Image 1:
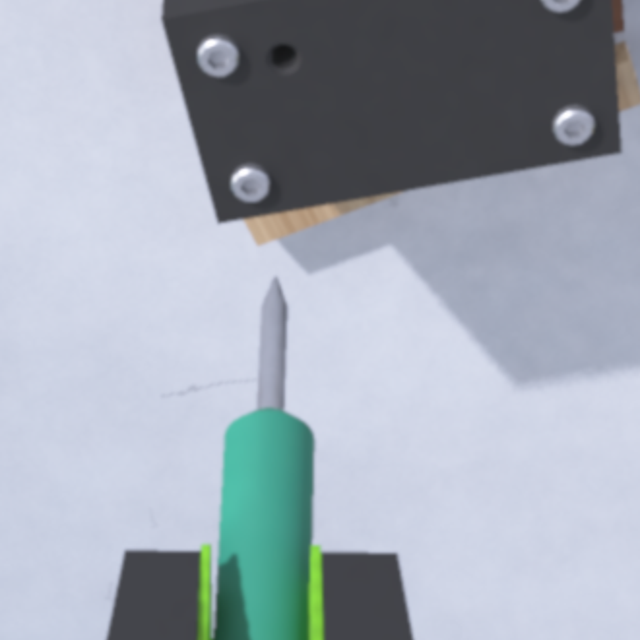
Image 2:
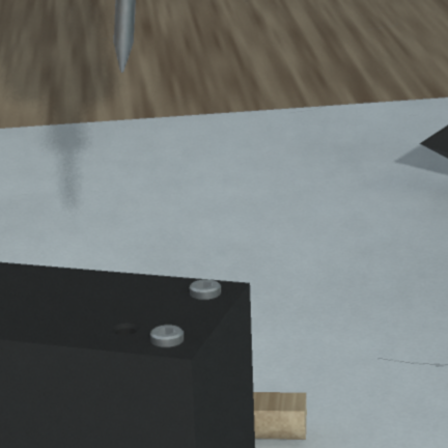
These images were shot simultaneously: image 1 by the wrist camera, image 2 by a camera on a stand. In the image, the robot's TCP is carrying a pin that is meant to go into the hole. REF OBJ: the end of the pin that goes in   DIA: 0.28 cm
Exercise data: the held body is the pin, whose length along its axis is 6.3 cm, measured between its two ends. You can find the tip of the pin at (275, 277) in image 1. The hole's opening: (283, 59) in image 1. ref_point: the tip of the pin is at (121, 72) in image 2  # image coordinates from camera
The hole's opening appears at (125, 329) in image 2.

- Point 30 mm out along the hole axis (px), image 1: (284, 212)
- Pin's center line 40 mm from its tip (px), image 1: (263, 602)
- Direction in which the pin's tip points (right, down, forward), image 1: [0.03, -0.86, 0.51]
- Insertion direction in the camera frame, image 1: [0.01, -0.76, 0.65]
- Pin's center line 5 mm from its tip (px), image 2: (123, 35)
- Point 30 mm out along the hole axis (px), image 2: (112, 133)
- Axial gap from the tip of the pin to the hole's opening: 38.4 mm
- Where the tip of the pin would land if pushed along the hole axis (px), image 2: (138, 324)
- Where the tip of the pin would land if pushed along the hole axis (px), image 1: (276, 74)
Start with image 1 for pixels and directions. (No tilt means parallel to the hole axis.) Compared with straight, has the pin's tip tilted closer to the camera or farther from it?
Closer to the camera.
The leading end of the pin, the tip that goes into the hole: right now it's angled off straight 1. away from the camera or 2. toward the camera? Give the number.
2
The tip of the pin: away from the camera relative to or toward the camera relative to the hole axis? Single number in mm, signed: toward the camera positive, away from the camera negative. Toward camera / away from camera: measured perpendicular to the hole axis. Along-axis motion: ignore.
-2.0
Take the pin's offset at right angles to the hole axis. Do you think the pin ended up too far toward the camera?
No
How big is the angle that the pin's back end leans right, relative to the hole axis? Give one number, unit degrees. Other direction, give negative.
-2
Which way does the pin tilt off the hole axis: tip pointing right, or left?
Right
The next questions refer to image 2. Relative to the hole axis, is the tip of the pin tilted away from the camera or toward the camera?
Toward
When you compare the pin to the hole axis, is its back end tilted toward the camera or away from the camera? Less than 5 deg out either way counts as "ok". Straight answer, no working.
Away
